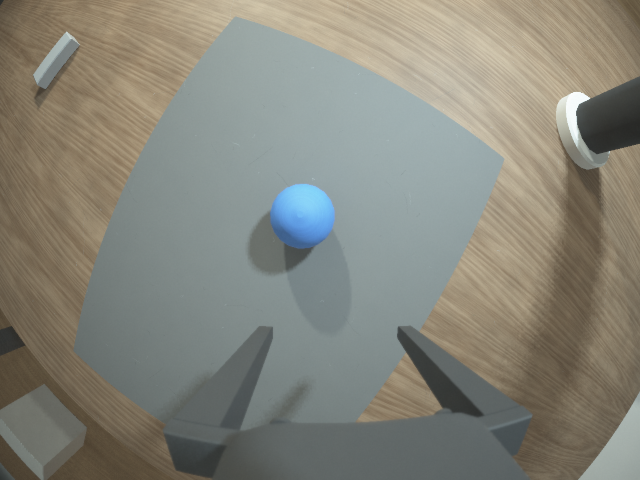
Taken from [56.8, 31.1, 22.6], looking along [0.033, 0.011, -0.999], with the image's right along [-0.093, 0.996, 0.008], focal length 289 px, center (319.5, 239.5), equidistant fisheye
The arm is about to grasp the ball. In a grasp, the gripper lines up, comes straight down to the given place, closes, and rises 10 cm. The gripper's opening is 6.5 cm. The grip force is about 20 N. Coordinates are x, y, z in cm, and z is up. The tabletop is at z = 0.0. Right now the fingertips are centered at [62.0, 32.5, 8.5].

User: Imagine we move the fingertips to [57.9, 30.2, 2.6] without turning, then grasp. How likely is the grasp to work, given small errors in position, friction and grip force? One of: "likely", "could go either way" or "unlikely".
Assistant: unlikely

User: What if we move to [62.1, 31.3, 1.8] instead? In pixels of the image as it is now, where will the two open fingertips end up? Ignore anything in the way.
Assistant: [269, 301] and [356, 302]
